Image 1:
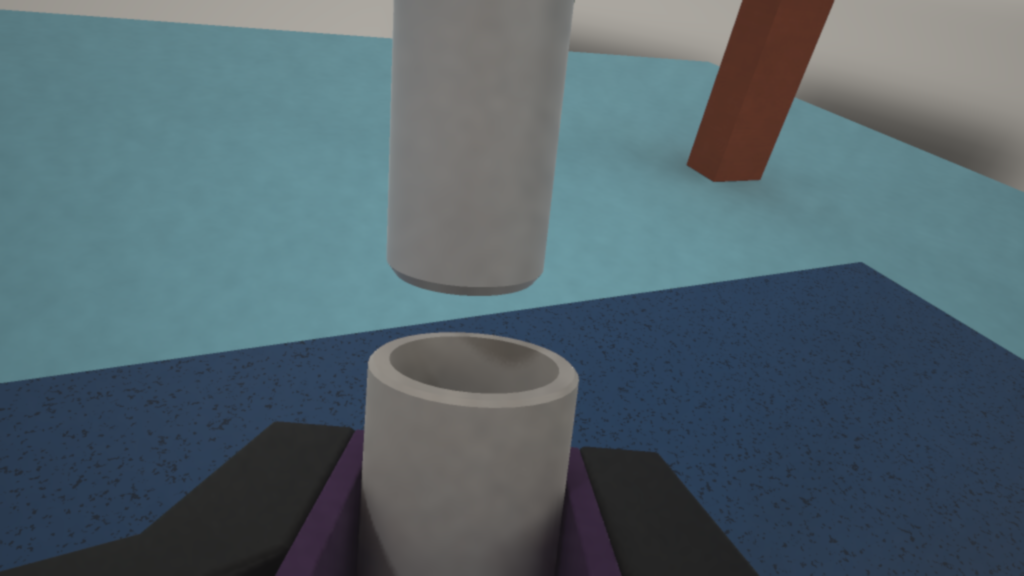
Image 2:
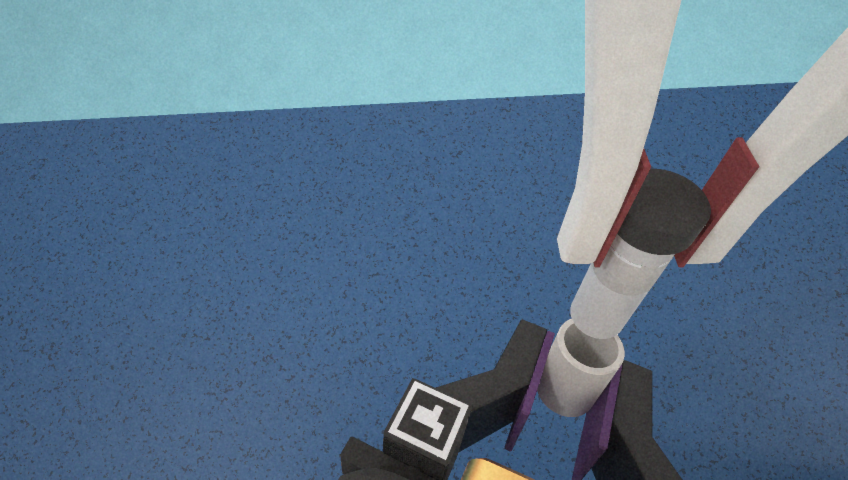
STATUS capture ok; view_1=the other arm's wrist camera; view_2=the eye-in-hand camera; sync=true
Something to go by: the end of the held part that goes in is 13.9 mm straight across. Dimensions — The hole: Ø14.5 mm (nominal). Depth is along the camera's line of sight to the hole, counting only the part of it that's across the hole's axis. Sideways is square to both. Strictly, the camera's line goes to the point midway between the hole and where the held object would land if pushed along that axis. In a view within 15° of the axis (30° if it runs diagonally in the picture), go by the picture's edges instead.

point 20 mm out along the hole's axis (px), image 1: (496, 121)

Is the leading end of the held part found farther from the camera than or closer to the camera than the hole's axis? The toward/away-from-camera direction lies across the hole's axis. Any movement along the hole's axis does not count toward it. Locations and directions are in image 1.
farther

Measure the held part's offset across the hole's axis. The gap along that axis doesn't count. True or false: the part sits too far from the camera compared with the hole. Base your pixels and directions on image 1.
True
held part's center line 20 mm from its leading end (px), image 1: (482, 30)
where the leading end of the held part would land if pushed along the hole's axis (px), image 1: (458, 346)
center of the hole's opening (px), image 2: (591, 343)
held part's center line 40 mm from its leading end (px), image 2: (652, 220)
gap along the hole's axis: 7.0 mm
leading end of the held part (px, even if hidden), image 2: (596, 316)
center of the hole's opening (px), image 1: (475, 361)
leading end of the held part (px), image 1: (465, 271)

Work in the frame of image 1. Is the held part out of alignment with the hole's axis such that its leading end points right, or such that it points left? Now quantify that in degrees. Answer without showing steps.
right, 1 degree

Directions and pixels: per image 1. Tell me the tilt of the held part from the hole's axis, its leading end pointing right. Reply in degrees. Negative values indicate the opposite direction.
+1

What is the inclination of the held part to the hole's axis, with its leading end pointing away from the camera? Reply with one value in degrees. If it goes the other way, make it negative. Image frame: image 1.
+7

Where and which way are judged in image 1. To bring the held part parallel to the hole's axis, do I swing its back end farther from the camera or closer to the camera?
farther
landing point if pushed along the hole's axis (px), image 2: (588, 331)
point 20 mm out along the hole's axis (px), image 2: (616, 299)

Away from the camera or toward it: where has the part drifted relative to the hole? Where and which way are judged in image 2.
Away from it

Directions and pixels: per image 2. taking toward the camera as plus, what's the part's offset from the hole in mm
-3.3 mm
